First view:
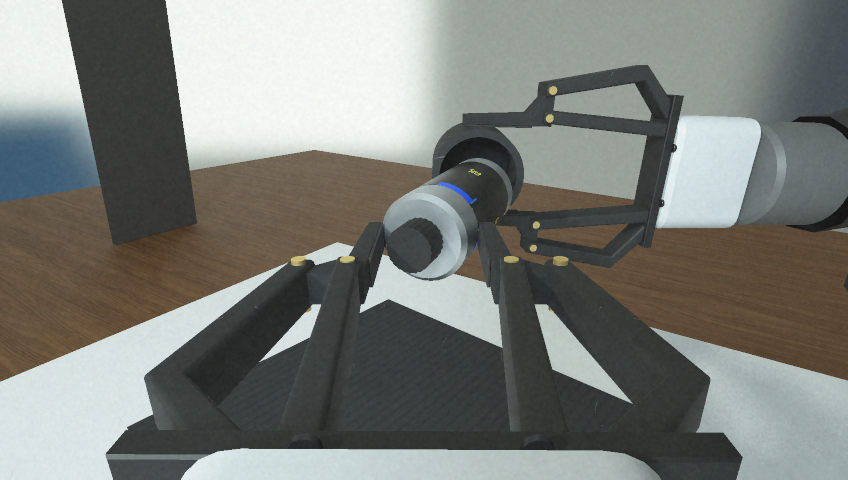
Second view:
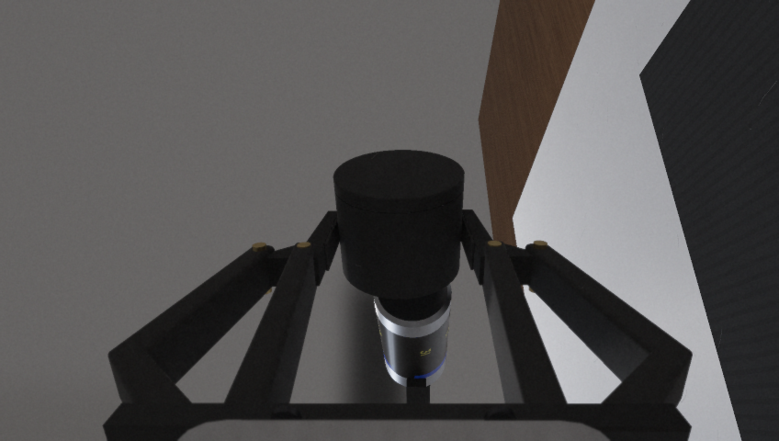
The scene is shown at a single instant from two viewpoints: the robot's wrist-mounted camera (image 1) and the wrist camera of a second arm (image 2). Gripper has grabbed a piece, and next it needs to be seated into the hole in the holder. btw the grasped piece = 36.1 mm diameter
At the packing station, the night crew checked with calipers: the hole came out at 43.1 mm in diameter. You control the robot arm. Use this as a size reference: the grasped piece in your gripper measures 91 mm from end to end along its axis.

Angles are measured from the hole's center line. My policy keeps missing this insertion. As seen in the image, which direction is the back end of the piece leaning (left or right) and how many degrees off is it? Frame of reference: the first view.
Left, 21 degrees
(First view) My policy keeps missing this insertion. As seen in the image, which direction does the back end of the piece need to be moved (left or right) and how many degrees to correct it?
Right, 21 degrees
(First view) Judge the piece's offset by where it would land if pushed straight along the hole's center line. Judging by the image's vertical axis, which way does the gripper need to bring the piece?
Up
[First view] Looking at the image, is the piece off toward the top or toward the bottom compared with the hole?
It's off toward the bottom of the image.
